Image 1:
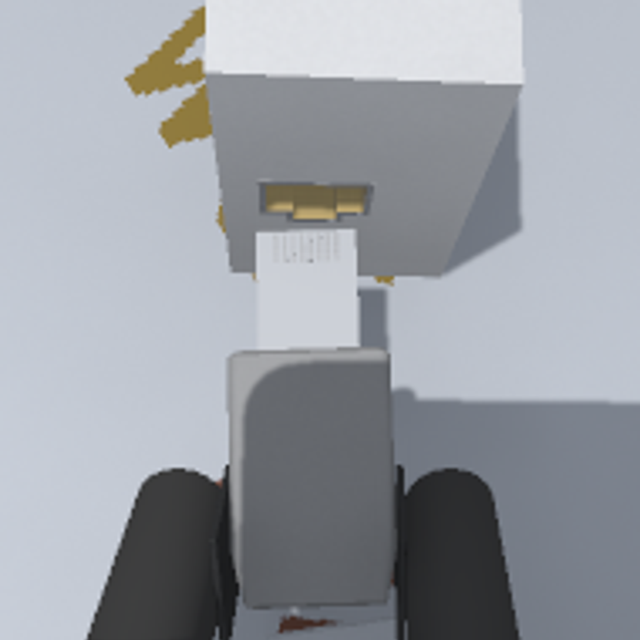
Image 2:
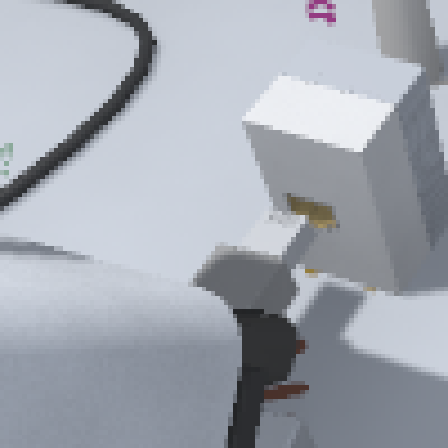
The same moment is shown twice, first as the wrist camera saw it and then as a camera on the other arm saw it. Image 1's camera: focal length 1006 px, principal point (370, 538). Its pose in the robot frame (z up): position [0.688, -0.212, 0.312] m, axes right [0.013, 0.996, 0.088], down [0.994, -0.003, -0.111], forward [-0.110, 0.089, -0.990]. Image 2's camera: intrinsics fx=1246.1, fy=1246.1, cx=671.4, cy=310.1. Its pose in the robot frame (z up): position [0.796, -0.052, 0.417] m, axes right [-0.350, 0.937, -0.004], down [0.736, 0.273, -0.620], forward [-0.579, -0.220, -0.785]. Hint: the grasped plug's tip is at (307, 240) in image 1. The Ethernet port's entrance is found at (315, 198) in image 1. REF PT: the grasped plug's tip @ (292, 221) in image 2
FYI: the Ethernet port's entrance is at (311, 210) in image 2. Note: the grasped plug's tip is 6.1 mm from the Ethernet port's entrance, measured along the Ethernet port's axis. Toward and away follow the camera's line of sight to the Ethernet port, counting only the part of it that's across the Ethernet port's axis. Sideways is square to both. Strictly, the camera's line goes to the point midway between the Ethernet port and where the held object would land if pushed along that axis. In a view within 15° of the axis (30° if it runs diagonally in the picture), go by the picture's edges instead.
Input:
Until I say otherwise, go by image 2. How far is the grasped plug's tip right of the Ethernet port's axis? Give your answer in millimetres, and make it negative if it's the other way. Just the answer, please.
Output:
-2.1
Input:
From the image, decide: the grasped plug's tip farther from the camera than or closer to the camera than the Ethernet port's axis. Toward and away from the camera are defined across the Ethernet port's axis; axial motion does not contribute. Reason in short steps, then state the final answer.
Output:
Image 2: leading end at (292, 221), Ethernet port at (311, 210)
Image 1: leading end at (307, 240), Ethernet port at (315, 198)
Let g be the gap along the axis, d the offset away from image 2's camera, and s the offset to the right in image 2
s ≈ -2.1 mm
In image 2 it looks 4.7 mm out along the axis: 0.86 g + 0.51 d = 4.7
In image 1 it looks -1.0 mm across the axis (right is positive): -0.61 d + 0.8 s = -1.0
Solving: g = 6.1 mm, d = -1.1 mm
=> closer
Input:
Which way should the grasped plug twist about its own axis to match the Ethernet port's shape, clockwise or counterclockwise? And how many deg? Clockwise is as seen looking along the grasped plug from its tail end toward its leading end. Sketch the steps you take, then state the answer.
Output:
Across its leading end, its midline runs from (271, 217) to (313, 226)
Matched to the Ethernet port, that would run from (271, 215) to (313, 227)
So it's rolled about 5° counterclockwise
=> 5° clockwise
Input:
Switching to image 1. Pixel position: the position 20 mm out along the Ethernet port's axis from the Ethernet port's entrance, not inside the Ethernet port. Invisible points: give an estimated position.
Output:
(316, 358)
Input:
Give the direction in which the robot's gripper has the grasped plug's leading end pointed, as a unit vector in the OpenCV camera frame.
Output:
[-0.03, -0.99, 0.11]
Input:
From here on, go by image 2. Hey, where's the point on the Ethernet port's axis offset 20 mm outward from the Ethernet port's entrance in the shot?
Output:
(267, 269)
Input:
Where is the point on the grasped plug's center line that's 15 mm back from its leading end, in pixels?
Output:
(259, 266)
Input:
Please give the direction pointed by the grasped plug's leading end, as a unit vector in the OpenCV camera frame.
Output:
[0.33, -0.74, 0.58]
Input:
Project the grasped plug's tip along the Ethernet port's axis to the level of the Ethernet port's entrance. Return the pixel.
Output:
(305, 204)
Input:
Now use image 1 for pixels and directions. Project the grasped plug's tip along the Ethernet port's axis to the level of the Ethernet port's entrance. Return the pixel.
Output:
(307, 191)
